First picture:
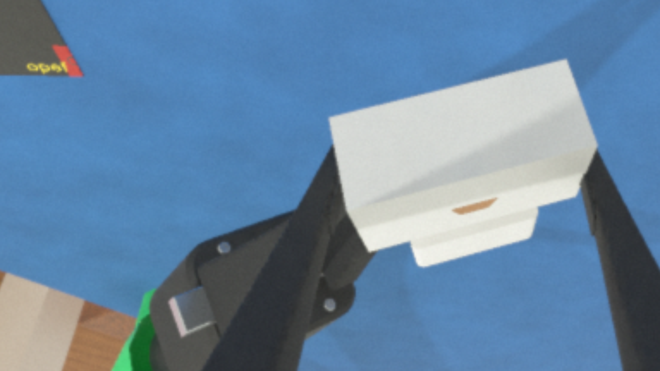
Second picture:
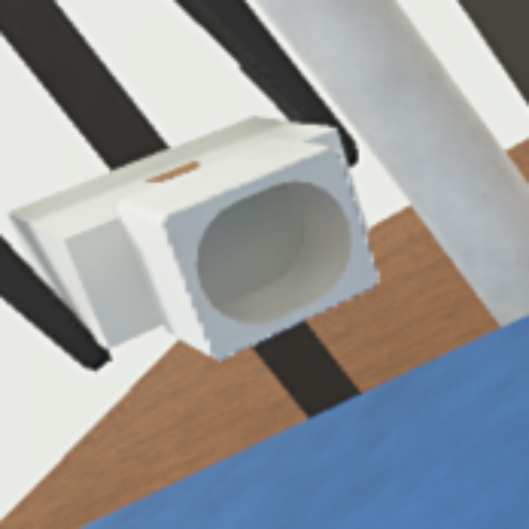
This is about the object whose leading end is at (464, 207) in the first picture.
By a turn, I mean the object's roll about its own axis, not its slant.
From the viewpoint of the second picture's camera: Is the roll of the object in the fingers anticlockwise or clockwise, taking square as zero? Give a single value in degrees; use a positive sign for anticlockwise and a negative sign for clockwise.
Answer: -15
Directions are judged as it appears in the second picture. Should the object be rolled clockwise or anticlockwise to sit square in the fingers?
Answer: Anticlockwise
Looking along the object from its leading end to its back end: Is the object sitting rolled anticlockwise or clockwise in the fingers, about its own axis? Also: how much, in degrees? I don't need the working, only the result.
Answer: 15° clockwise
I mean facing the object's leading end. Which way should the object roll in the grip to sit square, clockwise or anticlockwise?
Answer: Anticlockwise
